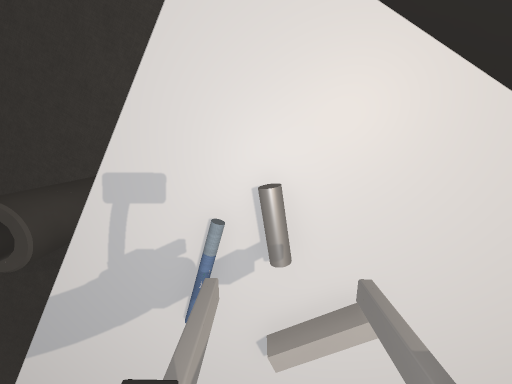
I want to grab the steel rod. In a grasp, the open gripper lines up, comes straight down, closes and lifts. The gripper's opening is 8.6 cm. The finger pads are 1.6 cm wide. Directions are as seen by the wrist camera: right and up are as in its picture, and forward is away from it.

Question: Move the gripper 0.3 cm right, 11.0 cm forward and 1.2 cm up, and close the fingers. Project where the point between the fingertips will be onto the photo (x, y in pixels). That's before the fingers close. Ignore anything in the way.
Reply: [275, 235]

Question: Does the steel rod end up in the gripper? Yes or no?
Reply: Yes
